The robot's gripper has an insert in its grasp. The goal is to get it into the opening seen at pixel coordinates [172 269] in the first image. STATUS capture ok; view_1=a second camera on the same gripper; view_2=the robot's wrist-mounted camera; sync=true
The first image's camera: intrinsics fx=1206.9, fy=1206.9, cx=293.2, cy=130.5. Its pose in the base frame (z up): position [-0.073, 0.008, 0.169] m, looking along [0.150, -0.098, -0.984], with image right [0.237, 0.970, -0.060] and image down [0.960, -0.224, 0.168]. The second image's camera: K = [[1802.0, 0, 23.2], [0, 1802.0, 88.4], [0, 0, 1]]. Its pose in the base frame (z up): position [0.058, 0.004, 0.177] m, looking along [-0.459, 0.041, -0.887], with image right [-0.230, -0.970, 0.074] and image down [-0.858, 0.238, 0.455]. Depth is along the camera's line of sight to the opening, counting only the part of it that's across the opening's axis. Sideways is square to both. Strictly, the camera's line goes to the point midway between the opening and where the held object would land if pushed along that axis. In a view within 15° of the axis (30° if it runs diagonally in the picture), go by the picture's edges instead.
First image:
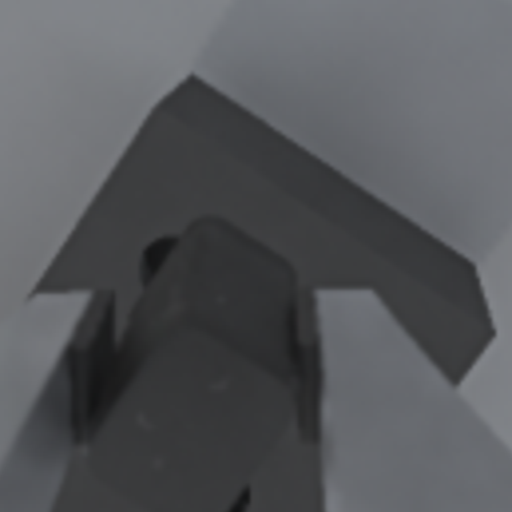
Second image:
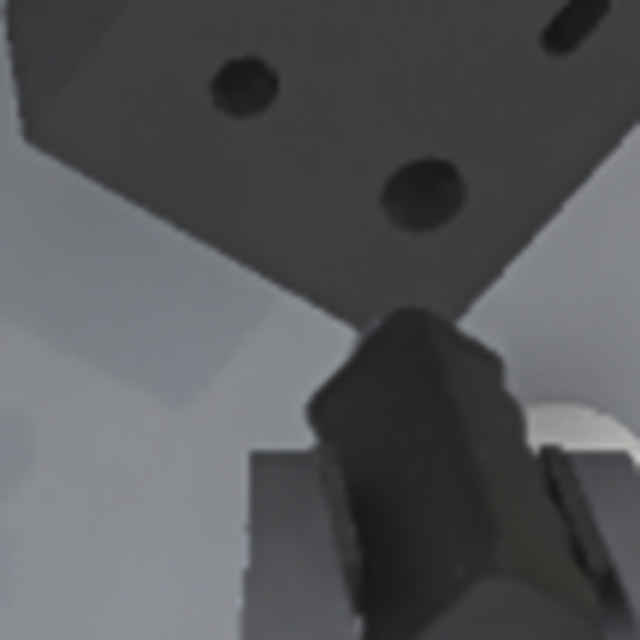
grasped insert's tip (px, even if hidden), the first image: (215, 284)
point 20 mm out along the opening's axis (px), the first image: (142, 324)
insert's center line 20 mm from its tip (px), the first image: (204, 352)
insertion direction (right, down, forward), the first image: [0.06, -0.17, 0.98]
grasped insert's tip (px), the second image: (392, 353)
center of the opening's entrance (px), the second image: (423, 195)
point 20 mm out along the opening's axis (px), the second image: (486, 313)
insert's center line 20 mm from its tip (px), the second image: (439, 505)
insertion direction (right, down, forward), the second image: [-0.07, -0.46, 0.89]
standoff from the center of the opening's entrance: 19.5 mm
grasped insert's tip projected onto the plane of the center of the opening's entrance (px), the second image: (341, 236)
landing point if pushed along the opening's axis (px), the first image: (236, 236)

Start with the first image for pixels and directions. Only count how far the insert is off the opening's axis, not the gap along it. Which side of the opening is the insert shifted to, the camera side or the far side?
The camera side, 7.2 mm.

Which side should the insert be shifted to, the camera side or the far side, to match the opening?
The far side, 7.2 mm.

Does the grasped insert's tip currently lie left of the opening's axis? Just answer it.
no

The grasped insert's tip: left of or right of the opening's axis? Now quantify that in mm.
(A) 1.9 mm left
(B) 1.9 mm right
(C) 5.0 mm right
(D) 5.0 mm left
C

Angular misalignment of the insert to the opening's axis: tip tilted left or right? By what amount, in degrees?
left, 4°

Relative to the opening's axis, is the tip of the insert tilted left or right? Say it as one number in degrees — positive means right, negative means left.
-4
